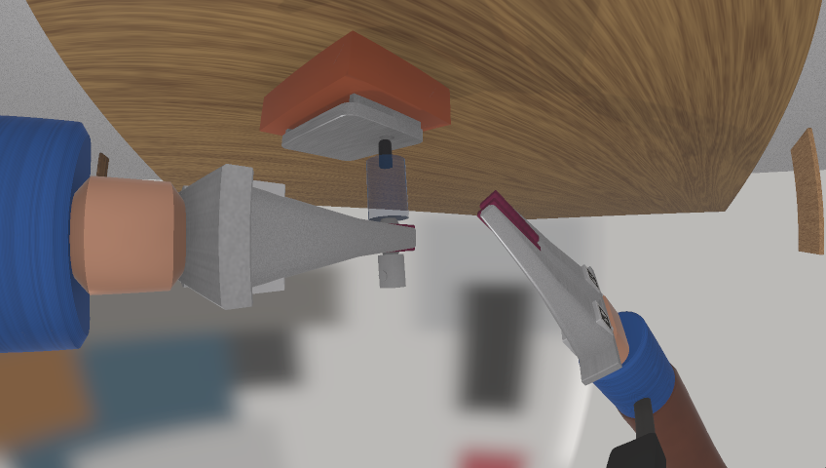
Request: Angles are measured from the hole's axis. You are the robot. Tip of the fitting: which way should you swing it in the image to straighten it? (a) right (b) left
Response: a
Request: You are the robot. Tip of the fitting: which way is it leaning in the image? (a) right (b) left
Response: b
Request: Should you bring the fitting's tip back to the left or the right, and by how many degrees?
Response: The right, 3°
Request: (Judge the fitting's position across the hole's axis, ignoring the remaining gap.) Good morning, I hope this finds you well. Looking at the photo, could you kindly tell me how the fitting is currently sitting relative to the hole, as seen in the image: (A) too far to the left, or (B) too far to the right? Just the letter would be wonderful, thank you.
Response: A
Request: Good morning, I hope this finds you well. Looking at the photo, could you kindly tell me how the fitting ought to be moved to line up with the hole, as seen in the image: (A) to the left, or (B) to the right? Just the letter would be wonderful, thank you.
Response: B
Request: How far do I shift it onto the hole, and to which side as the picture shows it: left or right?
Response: 1.0 mm to the right
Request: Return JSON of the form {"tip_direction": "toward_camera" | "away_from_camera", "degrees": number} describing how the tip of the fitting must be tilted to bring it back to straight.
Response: {"tip_direction": "toward_camera", "degrees": 5}
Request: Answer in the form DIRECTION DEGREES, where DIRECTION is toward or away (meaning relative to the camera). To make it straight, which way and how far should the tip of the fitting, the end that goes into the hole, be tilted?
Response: toward 5
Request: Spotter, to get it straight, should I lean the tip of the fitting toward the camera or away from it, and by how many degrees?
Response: Toward the camera, 5°
